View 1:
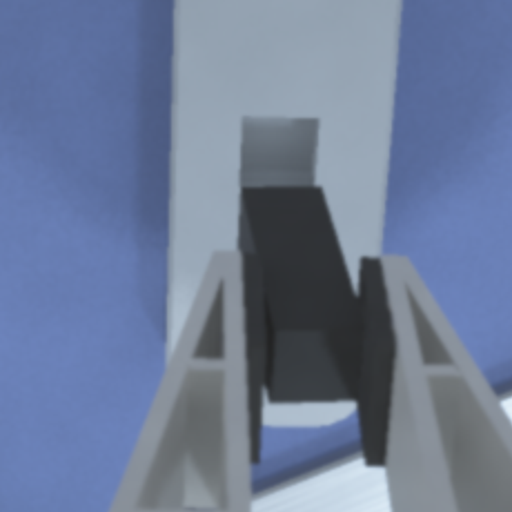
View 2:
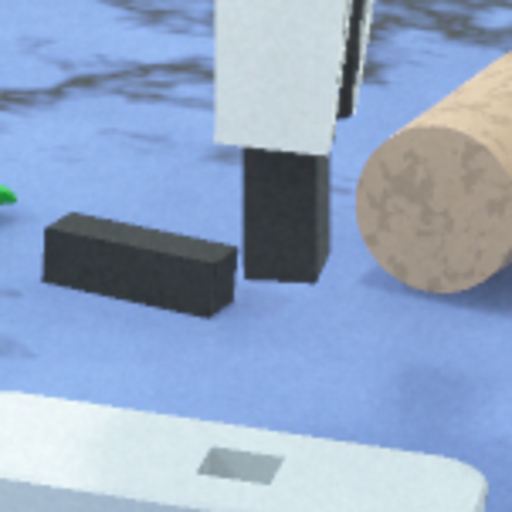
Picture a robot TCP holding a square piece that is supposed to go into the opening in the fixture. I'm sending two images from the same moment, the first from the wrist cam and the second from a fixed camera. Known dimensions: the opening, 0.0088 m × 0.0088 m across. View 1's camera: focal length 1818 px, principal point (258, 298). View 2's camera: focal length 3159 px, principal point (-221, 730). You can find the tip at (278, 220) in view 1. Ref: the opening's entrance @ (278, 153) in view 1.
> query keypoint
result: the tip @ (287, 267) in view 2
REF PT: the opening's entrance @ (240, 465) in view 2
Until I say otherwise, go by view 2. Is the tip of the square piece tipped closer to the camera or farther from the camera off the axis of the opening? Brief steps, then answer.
If it were straight, the square piece would be seen about 70° from end-on
It's seen about 66° from end-on
Its tail end leans 70 - 66 = 4° closer to the camera, so its tip points farther from the camera
So: farther
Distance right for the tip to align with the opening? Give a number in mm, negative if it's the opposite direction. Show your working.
Tip at (287, 267), opening at (240, 465)
Gap along the axis ≈ 24.5 mm
Pushed straight in, it lands at (266, 465)
Its miss has a component of 25.4 px right
Scale that way ≈ 8.65 px/mm
Offset = 25.4 / 8.65 = 2.9 mm
So: -2.9
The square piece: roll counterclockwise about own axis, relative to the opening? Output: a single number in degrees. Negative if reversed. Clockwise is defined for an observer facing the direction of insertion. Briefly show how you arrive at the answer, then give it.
Across its tip, its midline runs from (251, 265) to (323, 269)
Matched to the opening, that would run from (251, 265) to (323, 269)
So it's rolled about 0°
So: 0
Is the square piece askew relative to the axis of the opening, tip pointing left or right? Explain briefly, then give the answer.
Tip at (287, 267)
10 mm back along its center line: (286, 185)
If it were straight, that would be at (296, 183)
The difference has a component of 9.1 px left
At about 9.07 px/mm, that's 9.1 / 9.07 = 1.0 mm
Its tail end leans asin(1.0 / 10) = 6° that way, so its tip points right
So: right
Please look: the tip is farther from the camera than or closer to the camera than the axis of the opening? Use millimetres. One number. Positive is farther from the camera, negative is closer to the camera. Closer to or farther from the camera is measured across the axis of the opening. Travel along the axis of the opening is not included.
0.6
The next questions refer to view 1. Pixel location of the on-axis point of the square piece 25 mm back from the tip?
(315, 359)
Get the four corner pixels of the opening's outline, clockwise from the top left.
(242, 116), (319, 118), (315, 189), (239, 187)
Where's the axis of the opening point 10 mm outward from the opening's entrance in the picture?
(282, 188)
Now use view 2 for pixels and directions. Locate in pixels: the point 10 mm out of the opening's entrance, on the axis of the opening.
(248, 386)
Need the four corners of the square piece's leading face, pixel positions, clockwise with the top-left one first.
(258, 250), (330, 254), (316, 285), (243, 280)
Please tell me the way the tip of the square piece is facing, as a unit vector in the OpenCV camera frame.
[0.09, 0.84, 0.53]
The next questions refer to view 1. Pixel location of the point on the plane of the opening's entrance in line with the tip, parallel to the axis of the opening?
(270, 130)
